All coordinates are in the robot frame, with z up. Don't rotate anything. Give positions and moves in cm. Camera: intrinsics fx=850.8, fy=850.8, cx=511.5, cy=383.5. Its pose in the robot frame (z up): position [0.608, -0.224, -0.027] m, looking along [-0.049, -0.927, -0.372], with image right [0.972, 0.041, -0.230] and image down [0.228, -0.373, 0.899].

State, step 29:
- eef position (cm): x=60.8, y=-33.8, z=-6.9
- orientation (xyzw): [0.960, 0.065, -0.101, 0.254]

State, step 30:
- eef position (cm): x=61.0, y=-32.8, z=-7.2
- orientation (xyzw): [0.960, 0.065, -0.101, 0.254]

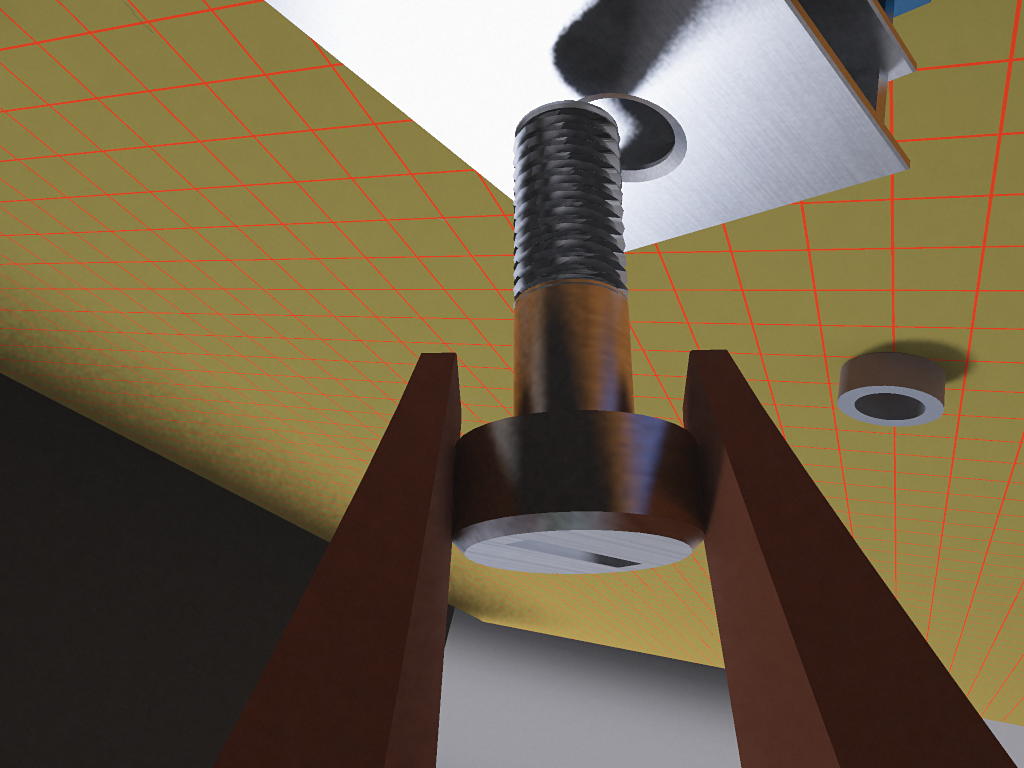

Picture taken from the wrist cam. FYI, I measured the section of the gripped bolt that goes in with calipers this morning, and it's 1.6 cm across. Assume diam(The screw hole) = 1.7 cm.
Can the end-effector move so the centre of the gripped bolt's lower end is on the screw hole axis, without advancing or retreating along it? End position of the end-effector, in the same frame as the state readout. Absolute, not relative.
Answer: x=61.8, y=-33.5, z=-7.2
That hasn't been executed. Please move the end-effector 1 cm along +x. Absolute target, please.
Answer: x=62.0, y=-32.8, z=-7.2
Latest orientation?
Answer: [0.960, 0.065, -0.101, 0.254]
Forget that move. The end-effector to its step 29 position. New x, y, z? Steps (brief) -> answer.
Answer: Now at x=61.0, y=-32.8, z=-7.2
Move by x=-0.2, y=-1.0, z=0.3
x: 61.0 - 0.2 = 60.8
y: -32.8 - 1.0 = -33.8
z: -7.2 + 0.3 = -6.9
So: x=60.8, y=-33.8, z=-6.9
